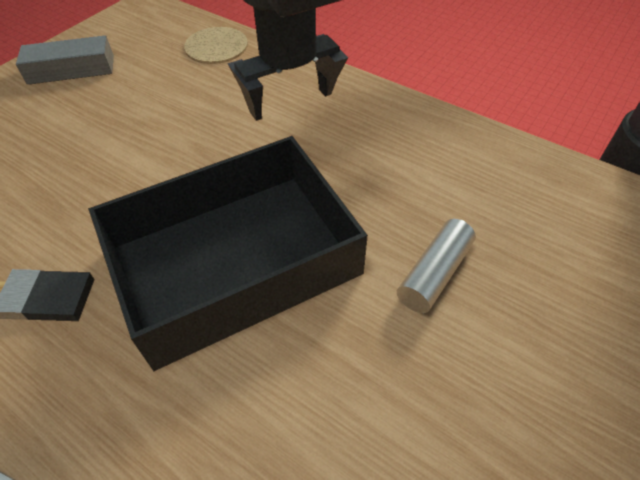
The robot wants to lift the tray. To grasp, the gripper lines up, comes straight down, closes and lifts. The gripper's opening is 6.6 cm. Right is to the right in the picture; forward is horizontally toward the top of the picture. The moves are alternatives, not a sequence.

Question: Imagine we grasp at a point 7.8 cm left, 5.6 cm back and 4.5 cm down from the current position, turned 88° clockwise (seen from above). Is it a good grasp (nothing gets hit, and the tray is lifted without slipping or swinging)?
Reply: Yes.

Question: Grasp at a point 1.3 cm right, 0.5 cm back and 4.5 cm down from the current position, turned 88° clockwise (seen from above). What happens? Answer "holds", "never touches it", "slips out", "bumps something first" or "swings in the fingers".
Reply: never touches it

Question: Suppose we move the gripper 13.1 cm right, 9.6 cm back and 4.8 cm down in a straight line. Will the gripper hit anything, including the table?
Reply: No.
